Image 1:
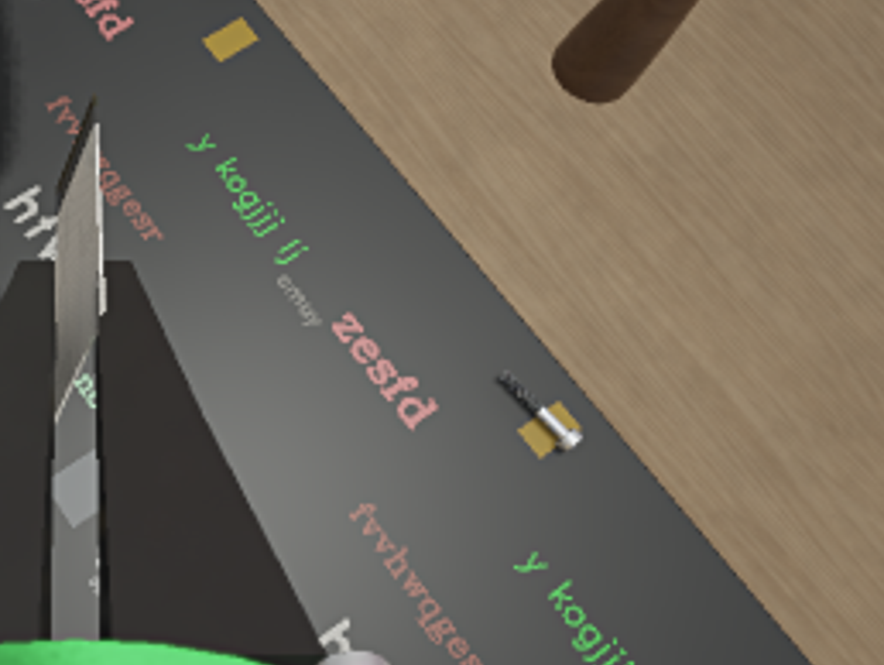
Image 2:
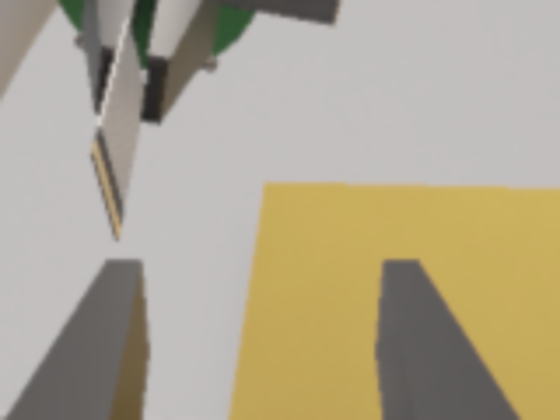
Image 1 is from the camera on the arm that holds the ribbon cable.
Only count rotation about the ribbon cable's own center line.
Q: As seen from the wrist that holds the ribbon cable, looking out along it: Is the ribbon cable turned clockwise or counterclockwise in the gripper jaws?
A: clockwise
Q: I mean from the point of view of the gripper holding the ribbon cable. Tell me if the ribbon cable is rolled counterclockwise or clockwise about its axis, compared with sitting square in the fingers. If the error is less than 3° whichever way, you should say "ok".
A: clockwise
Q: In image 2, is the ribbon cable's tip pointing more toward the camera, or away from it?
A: toward
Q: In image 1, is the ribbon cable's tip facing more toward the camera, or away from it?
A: away
